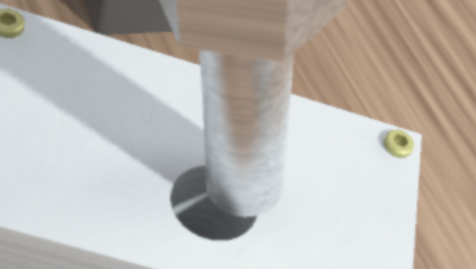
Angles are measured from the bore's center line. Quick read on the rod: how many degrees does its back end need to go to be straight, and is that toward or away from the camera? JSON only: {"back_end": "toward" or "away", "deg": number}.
{"back_end": "away", "deg": 4}
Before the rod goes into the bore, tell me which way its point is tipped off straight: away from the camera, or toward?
Away
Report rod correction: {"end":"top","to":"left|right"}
{"end":"top","to":"right"}
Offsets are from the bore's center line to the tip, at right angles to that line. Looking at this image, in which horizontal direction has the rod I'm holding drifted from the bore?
To the right.
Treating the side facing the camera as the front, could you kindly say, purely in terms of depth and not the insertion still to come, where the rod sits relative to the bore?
Behind it
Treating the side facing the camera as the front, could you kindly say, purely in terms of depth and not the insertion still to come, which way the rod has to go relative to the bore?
Toward the front
